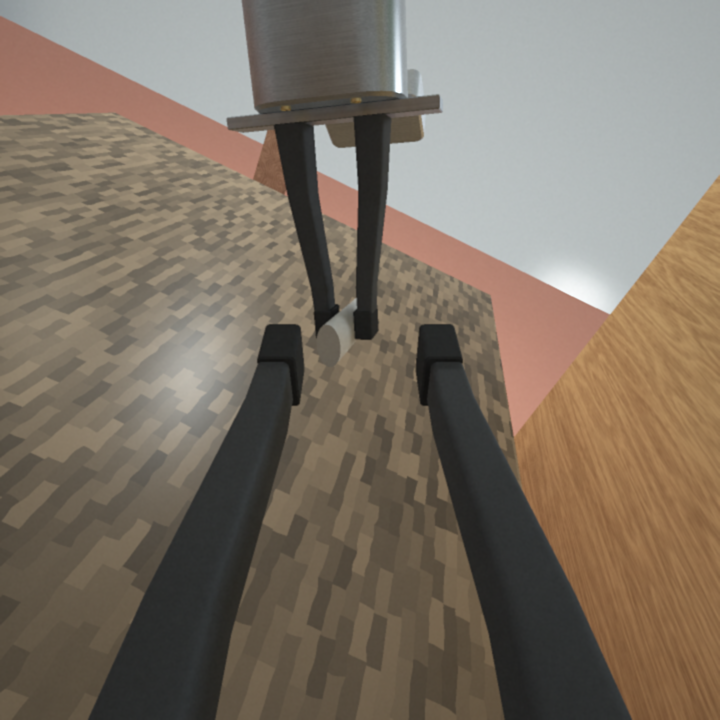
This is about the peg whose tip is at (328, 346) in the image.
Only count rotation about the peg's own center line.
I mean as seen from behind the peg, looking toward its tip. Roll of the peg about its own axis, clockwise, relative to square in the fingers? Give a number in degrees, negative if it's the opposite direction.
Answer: 0
